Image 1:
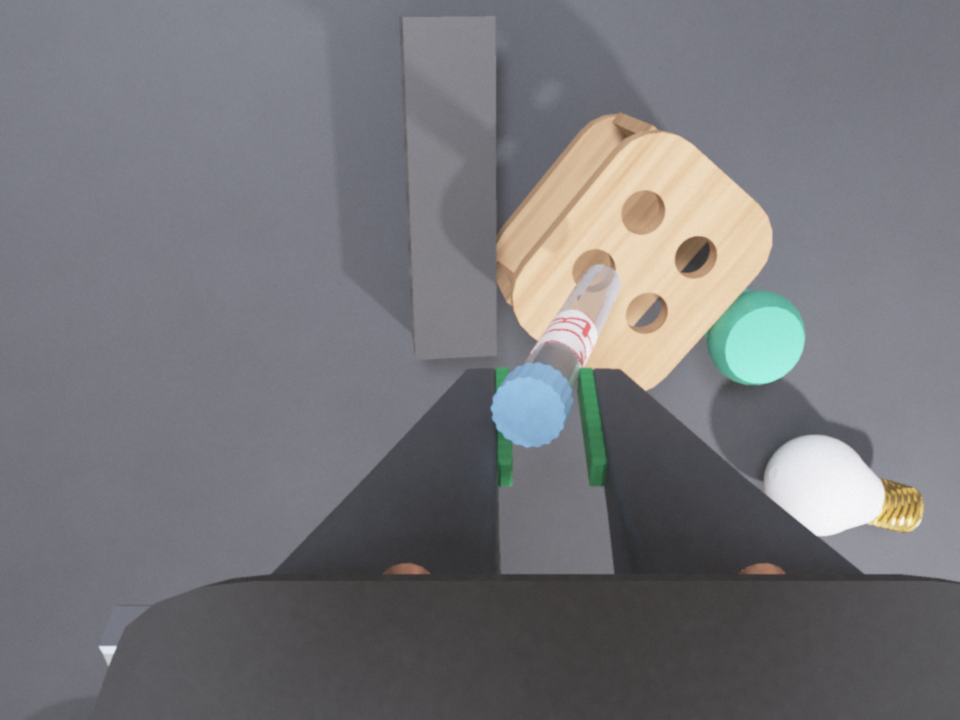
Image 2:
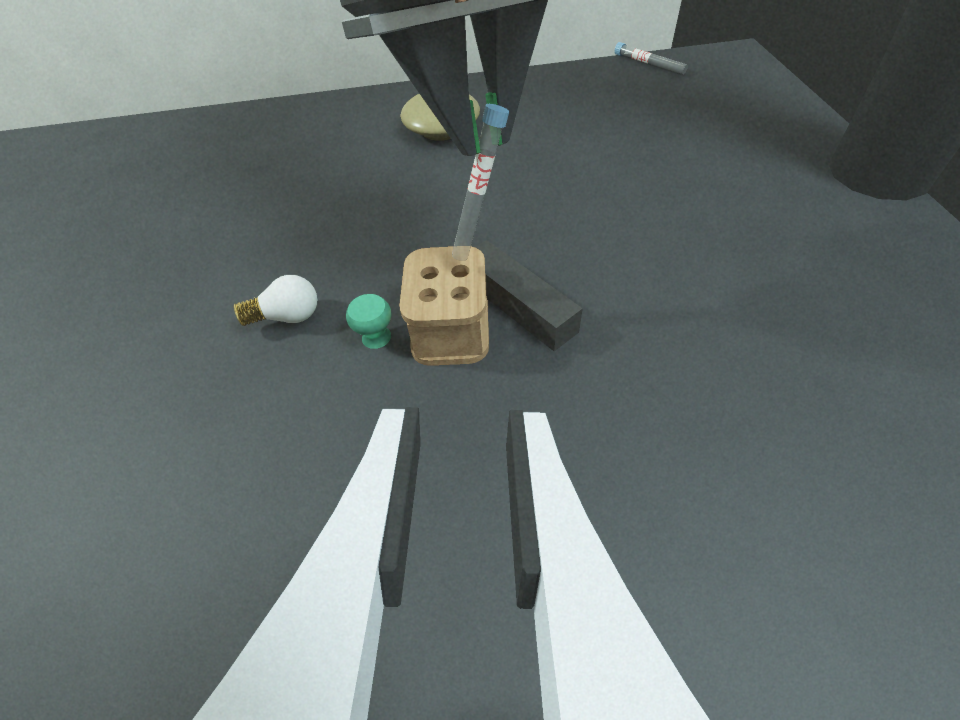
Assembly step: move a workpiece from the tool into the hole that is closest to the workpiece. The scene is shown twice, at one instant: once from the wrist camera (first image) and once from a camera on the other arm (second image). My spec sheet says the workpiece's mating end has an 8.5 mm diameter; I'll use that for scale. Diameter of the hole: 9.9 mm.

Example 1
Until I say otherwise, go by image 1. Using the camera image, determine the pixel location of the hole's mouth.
[594, 270]
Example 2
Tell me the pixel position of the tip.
[601, 283]
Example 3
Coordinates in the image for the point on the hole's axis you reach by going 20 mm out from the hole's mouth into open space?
[617, 297]
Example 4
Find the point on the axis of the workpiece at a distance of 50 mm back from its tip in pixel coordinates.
[558, 359]
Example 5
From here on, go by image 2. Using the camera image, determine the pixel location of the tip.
[459, 257]
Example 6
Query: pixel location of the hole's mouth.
[460, 271]
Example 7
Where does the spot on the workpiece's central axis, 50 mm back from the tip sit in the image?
[483, 161]
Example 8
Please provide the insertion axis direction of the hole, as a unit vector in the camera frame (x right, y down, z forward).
[0.06, 0.60, 0.80]
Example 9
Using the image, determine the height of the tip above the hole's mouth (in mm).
9.2 mm
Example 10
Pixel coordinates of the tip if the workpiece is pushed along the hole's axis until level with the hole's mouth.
[461, 270]
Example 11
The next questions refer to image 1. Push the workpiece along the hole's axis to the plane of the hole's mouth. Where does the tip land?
[591, 271]
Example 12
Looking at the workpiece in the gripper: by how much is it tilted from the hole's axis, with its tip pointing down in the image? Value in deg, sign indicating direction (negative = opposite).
1
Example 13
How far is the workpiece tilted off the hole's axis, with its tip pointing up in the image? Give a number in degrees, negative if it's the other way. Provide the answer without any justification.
-1
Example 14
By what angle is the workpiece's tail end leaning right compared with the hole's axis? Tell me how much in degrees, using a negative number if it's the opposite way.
-22
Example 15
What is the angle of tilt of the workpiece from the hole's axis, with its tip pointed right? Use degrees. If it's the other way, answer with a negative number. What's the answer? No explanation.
22
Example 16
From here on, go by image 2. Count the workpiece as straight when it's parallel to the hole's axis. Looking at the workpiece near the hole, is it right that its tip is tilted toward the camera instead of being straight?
Yes
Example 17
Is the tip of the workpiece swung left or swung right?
It's swung left.
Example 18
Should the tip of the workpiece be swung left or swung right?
It should be swung right.
